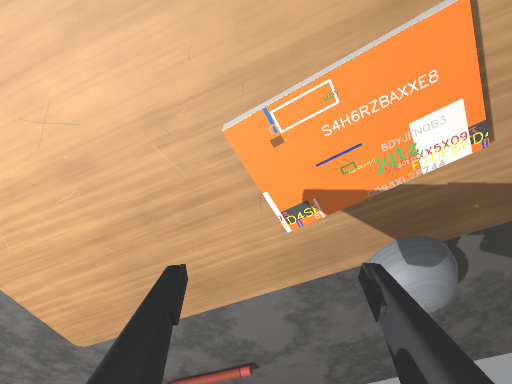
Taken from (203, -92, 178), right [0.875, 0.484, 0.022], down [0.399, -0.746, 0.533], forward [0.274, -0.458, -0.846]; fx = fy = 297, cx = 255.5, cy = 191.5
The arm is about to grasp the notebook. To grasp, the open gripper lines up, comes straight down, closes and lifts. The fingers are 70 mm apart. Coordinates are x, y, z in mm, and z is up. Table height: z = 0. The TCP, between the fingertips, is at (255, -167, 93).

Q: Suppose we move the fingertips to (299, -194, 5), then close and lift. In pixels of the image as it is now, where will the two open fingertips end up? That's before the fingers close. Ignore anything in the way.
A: (249, 222) and (344, 221)

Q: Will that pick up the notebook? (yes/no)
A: no

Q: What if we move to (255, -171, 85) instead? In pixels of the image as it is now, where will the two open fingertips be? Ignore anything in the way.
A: (187, 262) and (348, 261)

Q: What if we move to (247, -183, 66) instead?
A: (170, 244) and (310, 243)

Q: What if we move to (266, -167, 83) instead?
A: (213, 261) and (371, 260)

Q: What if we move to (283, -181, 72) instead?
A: (235, 274) and (372, 273)

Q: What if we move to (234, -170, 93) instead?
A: (132, 258) and (312, 257)

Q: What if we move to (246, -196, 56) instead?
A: (164, 247) and (292, 246)

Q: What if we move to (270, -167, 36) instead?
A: (229, 205) and (348, 204)

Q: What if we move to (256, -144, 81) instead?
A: (215, 212) and (387, 211)
